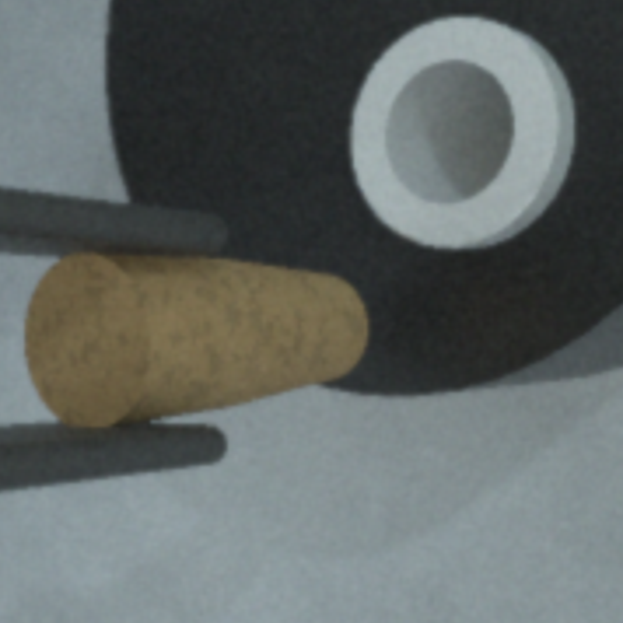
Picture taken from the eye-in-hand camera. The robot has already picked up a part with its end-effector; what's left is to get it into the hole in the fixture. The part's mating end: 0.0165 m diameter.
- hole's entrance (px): [447, 132]
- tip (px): [323, 327]
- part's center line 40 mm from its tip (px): [88, 341]
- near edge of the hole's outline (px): [514, 134]
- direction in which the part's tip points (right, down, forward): [0.64, -0.04, 0.77]
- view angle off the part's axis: 35°
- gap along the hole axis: 6.6 mm
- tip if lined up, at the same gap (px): [421, 126]

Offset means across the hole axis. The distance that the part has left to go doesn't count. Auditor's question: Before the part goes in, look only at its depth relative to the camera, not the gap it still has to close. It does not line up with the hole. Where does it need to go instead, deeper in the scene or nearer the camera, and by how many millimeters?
Nearer the camera, 10.7 mm

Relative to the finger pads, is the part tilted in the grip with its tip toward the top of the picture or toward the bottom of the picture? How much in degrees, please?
up, 2°

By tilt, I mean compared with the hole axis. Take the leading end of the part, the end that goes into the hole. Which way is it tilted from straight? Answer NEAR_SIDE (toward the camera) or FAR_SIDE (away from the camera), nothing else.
NEAR_SIDE

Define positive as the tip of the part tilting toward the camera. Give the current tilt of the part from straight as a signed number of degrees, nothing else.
2

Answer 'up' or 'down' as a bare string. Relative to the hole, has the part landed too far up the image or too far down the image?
down

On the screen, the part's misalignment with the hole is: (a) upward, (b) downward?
(b) downward

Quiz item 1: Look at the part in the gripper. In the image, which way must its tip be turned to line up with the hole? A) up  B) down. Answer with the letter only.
B
